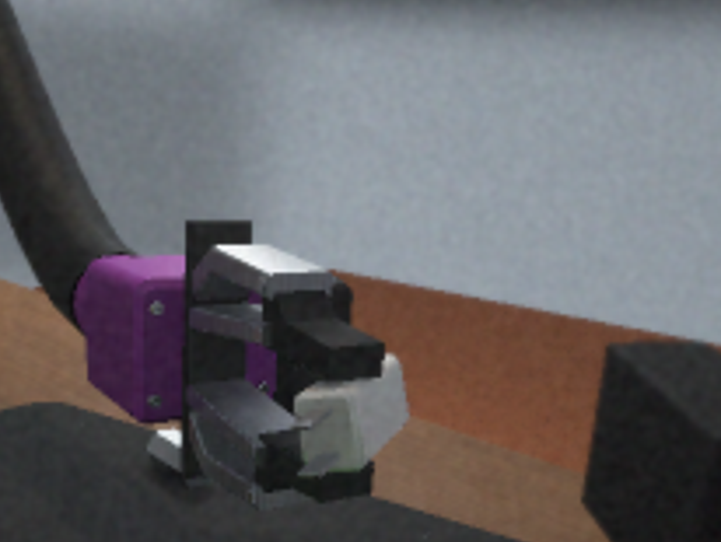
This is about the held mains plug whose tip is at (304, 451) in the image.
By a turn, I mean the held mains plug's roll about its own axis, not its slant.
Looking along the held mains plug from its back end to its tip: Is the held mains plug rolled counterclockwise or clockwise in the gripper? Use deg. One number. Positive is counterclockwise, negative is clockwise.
-15
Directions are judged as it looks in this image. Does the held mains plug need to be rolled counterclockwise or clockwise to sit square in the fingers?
Clockwise
